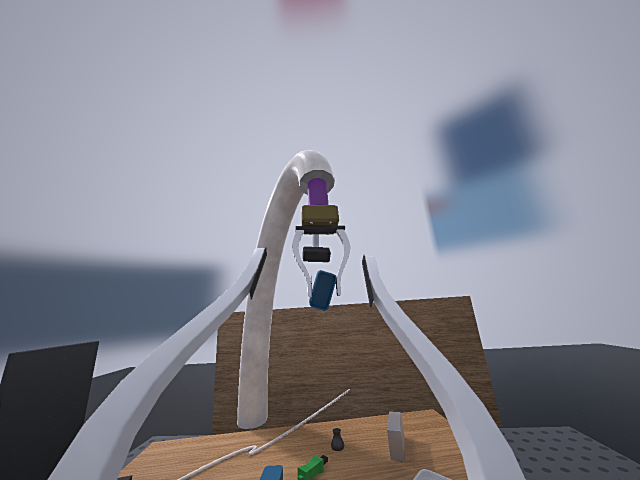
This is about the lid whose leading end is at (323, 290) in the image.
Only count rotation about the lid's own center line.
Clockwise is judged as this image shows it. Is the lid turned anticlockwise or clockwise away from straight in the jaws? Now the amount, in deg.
Clockwise, 17 degrees
